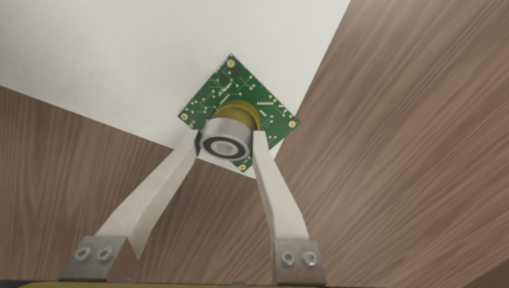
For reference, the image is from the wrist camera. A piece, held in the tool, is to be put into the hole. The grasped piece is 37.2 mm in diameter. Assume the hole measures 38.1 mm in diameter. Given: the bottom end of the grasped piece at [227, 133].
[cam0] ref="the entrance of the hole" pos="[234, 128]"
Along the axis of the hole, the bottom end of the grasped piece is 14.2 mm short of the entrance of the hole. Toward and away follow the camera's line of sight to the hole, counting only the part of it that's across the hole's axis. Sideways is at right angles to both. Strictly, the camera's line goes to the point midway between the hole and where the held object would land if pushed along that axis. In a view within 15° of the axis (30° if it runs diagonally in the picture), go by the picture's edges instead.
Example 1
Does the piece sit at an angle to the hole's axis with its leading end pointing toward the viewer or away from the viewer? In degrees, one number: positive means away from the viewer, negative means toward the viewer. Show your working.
Leading end at [227, 133]
10 mm back along its center line: [225, 144]
If it were straight, that would be at [225, 138]
The difference has a component of 6.1 px away from the viewer
At about 1.21 px/mm, that's 6.1 / 1.21 = 5.0 mm
Its rear end leans asin(5.0 / 10) = 30° that way, so its leading end points toward the viewer
So: -30

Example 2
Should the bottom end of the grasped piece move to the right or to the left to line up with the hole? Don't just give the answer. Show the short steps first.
Leading end at [227, 133], hole at [234, 128]
Gap along the axis ≈ 14.2 mm
Pushed straight in, it lands at [231, 126]
Its miss has a component of 4.3 px to the left
Scale that way ≈ 1.22 px/mm
Offset = 4.3 / 1.22 = 3.5 mm
So: right

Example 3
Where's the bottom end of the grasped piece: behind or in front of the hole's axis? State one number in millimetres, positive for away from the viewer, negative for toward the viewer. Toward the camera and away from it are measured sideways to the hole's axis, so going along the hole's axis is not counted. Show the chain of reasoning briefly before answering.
Leading end at [227, 133], hole at [234, 128]
Gap along the axis ≈ 14.2 mm
Pushed straight in, it lands at [231, 126]
Its miss has a component of 0.8 px toward the viewer
Scale that way ≈ 1.11 px/mm
Offset = 0.8 / 1.11 = 0.7 mm
So: -0.7
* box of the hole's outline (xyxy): [212, 106, 257, 149]
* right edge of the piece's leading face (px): [250, 139]
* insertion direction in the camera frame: [0.10, -0.41, 0.90]
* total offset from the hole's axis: 3.6 mm
